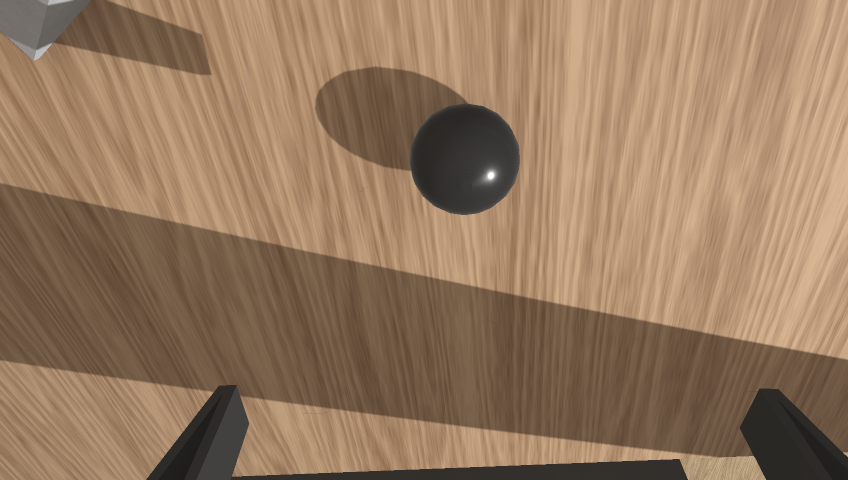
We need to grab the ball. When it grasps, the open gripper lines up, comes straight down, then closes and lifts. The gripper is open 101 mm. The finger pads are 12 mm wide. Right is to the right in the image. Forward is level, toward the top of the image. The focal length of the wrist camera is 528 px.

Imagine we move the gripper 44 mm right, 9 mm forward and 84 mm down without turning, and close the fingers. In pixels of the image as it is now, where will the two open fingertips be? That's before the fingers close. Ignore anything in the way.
(453, 176) and (773, 174)

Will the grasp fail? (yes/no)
yes
